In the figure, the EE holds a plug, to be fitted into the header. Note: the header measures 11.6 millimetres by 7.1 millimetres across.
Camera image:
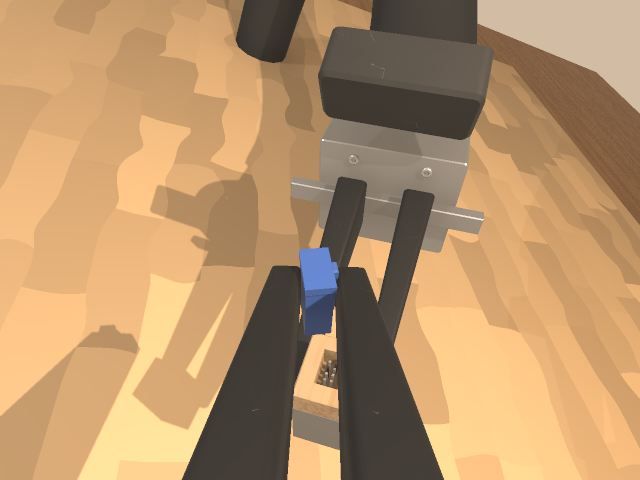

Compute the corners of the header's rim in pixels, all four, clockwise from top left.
(324, 348), (347, 354), (337, 389), (313, 382)
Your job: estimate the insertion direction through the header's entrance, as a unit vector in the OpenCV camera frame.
[-0.02, 0.72, 0.69]
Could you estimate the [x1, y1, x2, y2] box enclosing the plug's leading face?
[300, 298, 331, 336]
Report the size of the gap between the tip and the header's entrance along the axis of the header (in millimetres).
24.3 mm
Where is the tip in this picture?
(315, 317)
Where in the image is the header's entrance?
(330, 368)
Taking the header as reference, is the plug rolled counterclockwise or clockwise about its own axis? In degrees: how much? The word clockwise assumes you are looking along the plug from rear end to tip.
counterclockwise, 24°
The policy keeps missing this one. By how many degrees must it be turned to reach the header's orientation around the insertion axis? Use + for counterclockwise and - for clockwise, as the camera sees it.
-24°
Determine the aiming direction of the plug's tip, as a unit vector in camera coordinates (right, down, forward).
[-0.03, 0.73, 0.69]
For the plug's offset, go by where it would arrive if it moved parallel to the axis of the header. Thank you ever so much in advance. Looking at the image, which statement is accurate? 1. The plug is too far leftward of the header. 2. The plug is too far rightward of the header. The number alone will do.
1
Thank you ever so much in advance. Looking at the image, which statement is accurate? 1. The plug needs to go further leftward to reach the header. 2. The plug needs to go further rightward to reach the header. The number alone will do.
2
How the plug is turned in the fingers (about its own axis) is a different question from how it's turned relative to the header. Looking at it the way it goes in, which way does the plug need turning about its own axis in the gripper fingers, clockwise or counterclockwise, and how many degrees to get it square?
9° clockwise
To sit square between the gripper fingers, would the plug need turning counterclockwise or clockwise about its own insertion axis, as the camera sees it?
Clockwise
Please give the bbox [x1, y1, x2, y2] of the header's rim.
[313, 348, 347, 389]
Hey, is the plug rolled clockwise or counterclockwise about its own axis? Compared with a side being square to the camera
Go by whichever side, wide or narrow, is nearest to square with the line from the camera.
counterclockwise
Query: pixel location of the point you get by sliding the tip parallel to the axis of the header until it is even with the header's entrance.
(313, 365)
